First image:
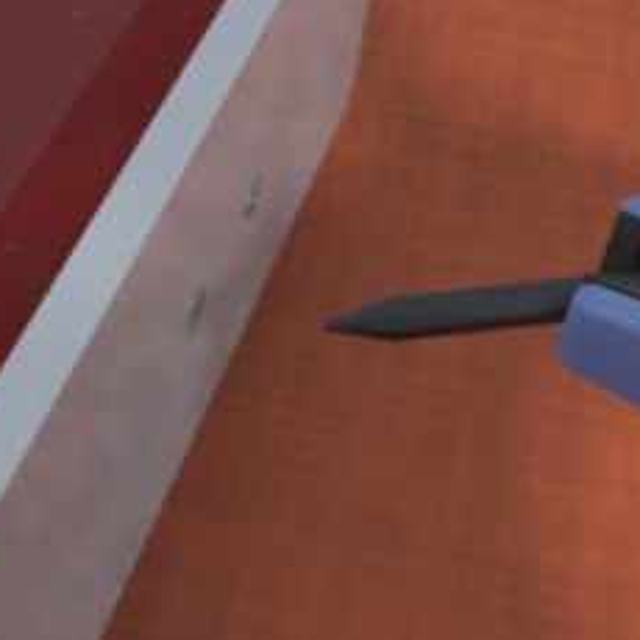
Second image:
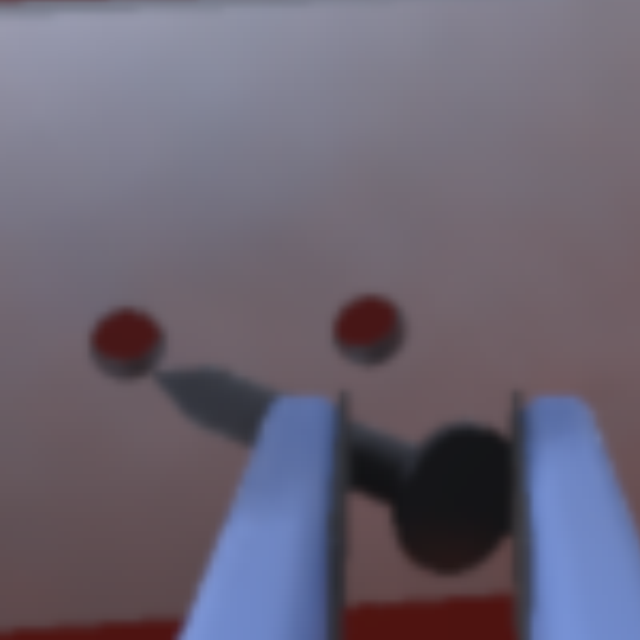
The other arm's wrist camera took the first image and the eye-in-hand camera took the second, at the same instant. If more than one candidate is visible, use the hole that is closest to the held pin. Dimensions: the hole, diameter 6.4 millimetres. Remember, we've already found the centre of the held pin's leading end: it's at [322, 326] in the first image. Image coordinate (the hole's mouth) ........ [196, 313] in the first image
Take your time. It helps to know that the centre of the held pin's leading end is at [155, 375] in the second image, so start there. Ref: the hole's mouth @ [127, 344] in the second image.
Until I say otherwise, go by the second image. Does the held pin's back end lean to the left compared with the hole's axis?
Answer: No

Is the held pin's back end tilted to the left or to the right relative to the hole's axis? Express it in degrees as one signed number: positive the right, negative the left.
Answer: 29

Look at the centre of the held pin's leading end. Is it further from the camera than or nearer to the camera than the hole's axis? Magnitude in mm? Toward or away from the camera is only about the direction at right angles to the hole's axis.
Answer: Nearer, 1.9 mm

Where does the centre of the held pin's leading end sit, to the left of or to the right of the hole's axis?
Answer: Right

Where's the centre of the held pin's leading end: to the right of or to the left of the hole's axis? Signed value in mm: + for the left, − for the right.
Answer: -1.7

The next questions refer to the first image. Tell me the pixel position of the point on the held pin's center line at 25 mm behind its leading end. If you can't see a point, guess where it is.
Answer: [552, 301]

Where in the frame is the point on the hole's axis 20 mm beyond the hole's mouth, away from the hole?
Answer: [378, 368]

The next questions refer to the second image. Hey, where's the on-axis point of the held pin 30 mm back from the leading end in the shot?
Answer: [395, 472]

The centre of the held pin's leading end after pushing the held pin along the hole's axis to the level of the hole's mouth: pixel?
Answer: [144, 319]

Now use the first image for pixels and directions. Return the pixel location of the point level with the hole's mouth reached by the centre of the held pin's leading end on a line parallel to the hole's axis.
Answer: [202, 290]
